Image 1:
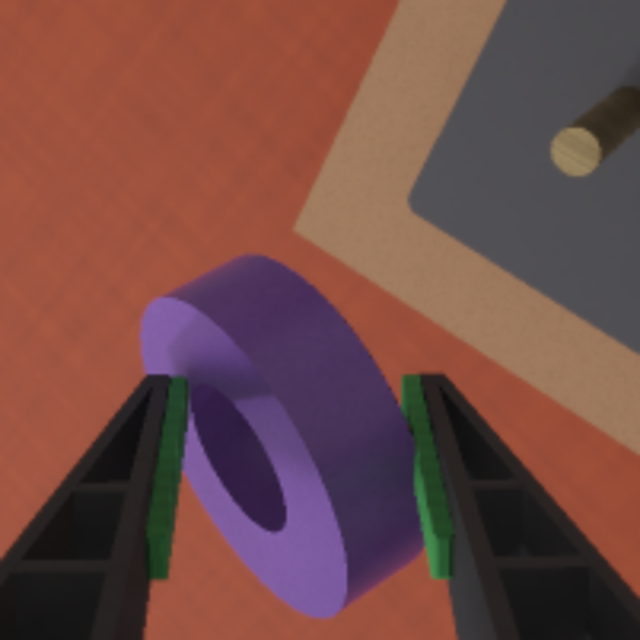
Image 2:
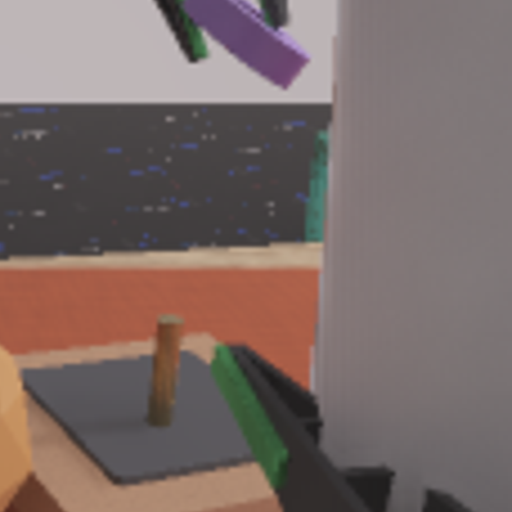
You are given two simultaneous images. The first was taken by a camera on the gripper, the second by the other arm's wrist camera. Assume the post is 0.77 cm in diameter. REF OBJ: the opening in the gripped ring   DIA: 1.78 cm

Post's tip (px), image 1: (575, 151)
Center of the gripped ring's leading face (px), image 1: (318, 409)
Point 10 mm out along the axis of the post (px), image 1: (557, 167)
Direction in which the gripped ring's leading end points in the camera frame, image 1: [0.80, -0.40, 0.45]
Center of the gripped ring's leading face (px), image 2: (234, 46)
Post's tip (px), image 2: (170, 319)
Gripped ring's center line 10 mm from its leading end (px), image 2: (256, 18)
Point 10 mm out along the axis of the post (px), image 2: (173, 287)
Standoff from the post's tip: 80.1 mm
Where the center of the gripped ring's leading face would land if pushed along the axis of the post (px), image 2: (208, 316)
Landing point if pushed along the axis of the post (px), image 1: (535, 215)

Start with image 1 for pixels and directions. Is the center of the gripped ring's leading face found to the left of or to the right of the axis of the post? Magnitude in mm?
Left, 6.0 mm

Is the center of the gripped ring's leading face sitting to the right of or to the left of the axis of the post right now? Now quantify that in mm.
Left, 6.0 mm

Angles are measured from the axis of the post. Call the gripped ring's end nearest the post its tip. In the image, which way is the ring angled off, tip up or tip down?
Tip up

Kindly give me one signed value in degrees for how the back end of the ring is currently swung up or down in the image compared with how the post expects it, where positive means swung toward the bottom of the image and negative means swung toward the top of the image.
+16°

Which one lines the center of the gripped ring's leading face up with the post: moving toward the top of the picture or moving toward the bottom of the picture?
Up

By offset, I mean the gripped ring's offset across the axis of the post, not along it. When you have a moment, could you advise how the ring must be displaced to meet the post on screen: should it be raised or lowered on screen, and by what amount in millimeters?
Raised, 11.0 mm
